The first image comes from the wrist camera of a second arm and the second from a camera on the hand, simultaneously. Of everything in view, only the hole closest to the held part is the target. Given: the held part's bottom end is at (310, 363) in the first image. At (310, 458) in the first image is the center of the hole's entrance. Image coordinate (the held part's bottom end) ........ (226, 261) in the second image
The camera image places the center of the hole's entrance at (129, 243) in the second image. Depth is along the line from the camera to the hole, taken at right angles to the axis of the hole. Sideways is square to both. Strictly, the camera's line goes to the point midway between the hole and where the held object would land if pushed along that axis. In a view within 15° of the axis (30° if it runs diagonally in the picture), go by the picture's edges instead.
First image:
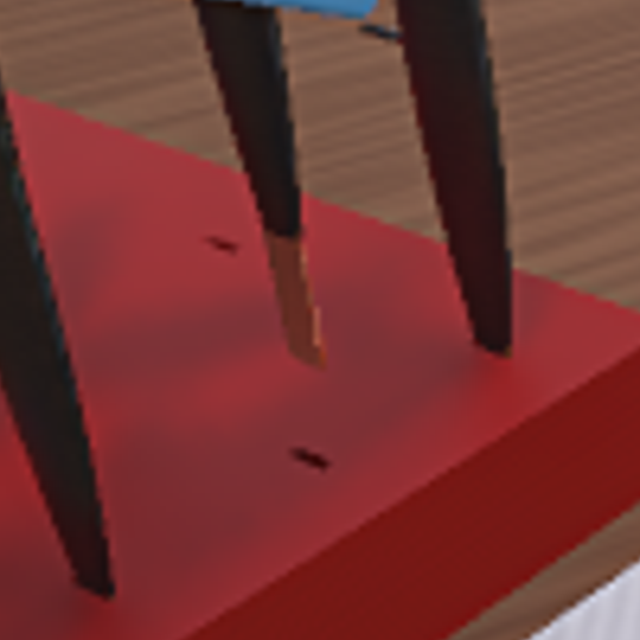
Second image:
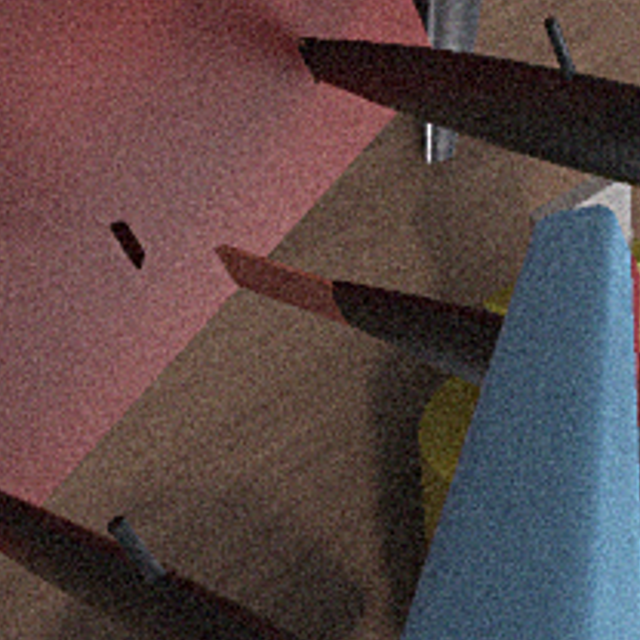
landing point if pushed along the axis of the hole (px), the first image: (329, 452)
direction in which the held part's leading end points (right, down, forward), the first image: [0.05, 0.86, 0.51]
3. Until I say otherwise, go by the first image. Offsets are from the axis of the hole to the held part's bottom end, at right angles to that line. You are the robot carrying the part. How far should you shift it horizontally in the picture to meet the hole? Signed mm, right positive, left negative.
-1.6 mm
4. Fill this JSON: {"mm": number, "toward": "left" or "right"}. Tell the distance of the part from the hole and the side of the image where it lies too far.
{"mm": 1.6, "toward": "right"}
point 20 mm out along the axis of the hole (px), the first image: (262, 241)
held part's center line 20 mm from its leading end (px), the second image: (438, 335)
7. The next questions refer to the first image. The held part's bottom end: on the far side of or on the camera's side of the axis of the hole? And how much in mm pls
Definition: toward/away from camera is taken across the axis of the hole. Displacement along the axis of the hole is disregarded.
far side, 0.3 mm
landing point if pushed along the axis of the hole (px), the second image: (147, 234)
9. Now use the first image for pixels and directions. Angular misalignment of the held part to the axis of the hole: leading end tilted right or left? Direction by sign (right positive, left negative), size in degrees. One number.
0
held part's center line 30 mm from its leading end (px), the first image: (235, 9)
